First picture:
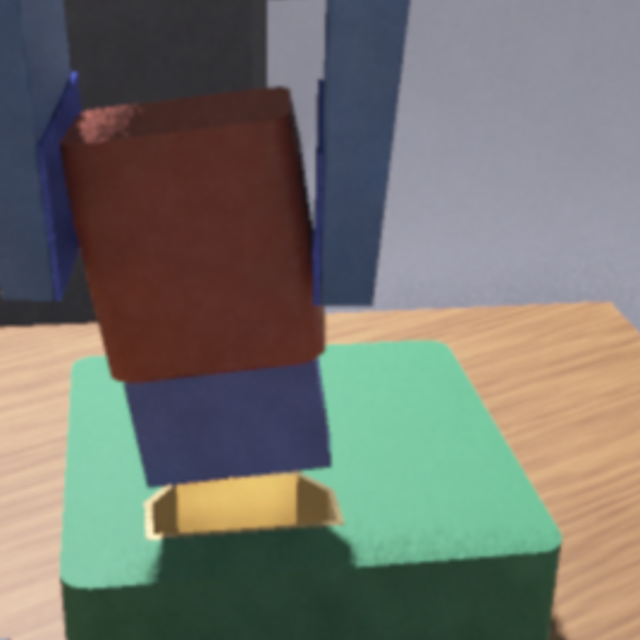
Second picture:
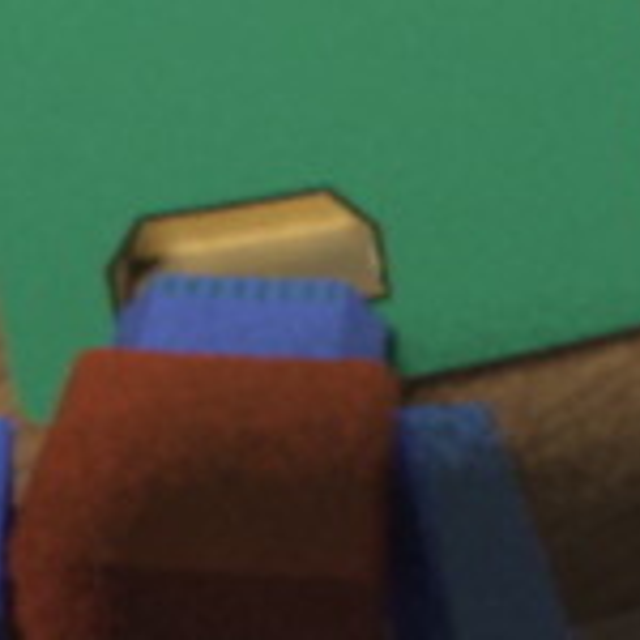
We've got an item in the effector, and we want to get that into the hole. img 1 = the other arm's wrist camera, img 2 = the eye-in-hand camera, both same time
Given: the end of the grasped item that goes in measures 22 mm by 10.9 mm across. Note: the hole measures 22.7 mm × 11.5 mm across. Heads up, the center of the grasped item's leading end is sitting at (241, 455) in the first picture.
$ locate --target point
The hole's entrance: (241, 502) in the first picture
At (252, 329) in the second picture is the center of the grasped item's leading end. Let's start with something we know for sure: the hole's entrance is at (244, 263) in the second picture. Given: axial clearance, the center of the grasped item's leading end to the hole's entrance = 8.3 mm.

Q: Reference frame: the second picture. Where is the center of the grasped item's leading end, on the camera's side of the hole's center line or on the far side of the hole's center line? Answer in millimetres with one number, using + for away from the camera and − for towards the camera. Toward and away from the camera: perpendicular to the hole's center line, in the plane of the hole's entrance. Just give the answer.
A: 2.2

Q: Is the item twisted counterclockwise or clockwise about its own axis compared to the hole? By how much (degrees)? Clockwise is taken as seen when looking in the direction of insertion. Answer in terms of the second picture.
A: Clockwise, 9°

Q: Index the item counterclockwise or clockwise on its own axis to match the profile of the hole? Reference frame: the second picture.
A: Counterclockwise

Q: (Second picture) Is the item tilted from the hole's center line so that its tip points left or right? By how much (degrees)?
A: Right, 9°

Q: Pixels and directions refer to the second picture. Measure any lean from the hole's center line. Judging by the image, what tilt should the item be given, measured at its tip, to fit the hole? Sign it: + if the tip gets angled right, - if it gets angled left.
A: -9°
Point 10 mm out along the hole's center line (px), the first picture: (241, 434)
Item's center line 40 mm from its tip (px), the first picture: (182, 137)
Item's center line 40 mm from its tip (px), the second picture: (192, 621)
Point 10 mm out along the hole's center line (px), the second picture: (251, 317)
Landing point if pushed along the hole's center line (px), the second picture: (246, 284)
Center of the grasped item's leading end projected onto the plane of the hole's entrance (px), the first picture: (242, 512)
